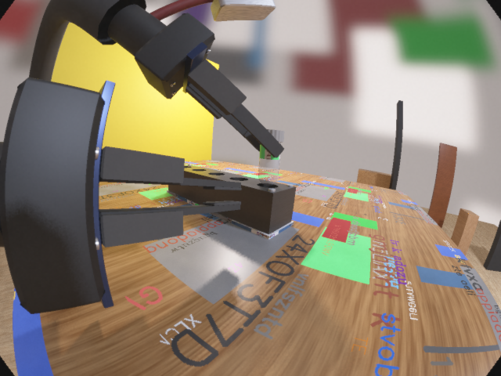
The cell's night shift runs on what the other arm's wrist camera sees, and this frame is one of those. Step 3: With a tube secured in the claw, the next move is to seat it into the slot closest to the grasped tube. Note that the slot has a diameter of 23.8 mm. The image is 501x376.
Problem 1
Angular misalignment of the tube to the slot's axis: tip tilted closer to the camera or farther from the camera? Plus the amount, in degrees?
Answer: farther, 1 degree

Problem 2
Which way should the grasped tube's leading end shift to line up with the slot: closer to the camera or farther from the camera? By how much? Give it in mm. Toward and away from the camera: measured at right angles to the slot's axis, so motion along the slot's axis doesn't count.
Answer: Hard to tell from this view: probably between 12.0 mm closer and 11.0 mm farther. A closer look or another angle would help.

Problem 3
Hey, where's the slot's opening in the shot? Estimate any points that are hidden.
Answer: (267, 185)

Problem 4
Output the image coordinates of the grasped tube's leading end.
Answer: (267, 185)

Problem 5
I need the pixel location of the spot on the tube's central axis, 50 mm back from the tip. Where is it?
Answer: (270, 139)

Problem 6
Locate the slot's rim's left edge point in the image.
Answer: (256, 184)

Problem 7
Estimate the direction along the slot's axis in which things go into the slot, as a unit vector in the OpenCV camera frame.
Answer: [-0.07, 0.97, 0.22]

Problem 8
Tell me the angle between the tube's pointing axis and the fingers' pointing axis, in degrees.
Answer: 51 degrees

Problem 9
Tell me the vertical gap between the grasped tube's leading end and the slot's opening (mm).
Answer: 0.2 mm

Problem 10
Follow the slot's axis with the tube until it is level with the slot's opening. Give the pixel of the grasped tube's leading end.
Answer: (267, 185)
